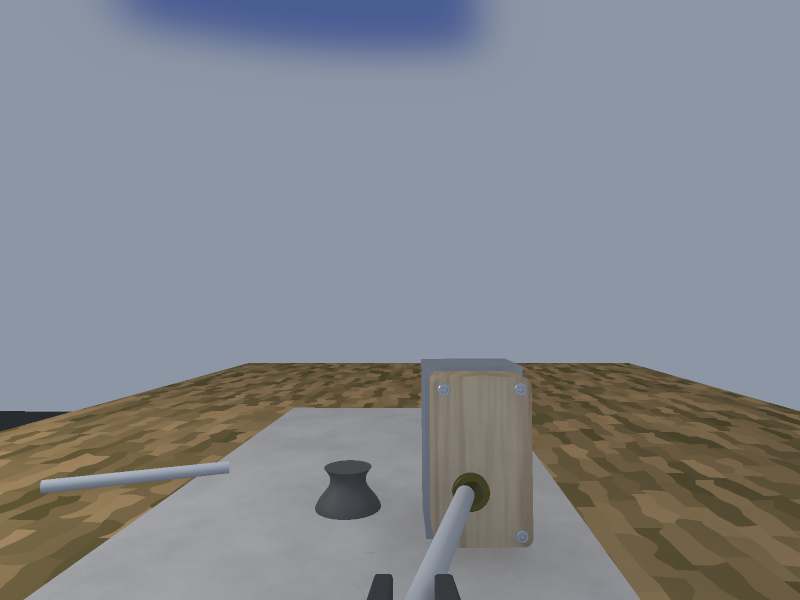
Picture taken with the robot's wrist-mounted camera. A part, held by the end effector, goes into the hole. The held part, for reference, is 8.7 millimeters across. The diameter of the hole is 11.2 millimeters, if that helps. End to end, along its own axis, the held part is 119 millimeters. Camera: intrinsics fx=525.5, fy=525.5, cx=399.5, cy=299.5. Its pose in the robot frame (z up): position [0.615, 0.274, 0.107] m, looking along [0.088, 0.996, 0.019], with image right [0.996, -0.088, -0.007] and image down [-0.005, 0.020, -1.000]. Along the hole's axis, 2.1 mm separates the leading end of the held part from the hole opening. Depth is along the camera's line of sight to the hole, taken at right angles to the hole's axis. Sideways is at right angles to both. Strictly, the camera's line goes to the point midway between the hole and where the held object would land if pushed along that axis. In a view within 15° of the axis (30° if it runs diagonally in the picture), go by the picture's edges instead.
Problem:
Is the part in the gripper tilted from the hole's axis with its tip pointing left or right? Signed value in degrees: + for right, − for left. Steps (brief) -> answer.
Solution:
Tip at (465, 494)
50 mm back along its center line: (447, 537)
If it were straight, that would be at (482, 542)
The difference has a component of 30.7 px left
At about 2.7 px/mm, that's 30.7 / 2.7 = 11.4 mm
Its tail end leans asin(11.4 / 50) = 13° that way, so its tip points right
Final answer: 13
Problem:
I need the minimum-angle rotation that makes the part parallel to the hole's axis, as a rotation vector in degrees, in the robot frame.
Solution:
[2, 0, 15]
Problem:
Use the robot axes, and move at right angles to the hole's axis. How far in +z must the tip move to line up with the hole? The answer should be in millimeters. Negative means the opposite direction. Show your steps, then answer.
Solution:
Move right ≈ 3.0 mm, along [0.94, -0.08, 0.34]
Move away from the camera ≈ 1.2 mm, along [0.34, -0.03, -0.94]
z: 3.0 × 0.34 + 1.2 × -0.94 = -0.1 mm
Final answer: -0.1
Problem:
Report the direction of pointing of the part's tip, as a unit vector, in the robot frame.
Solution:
[0.34, 0.94, -0.03]
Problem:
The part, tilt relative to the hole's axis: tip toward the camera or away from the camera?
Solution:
away
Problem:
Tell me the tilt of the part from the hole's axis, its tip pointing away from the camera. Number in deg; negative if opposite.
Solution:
7
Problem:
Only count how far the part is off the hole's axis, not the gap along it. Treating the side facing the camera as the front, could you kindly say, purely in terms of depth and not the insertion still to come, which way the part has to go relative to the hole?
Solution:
Toward the back
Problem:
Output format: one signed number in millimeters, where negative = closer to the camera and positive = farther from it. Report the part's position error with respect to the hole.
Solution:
-1.2
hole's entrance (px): (471, 493)
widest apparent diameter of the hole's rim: 24 px
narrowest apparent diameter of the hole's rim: 24 px
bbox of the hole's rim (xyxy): [459, 481, 483, 505]
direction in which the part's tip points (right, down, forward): [0.25, 0.04, 0.97]
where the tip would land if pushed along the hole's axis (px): (464, 493)
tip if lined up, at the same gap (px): (472, 495)
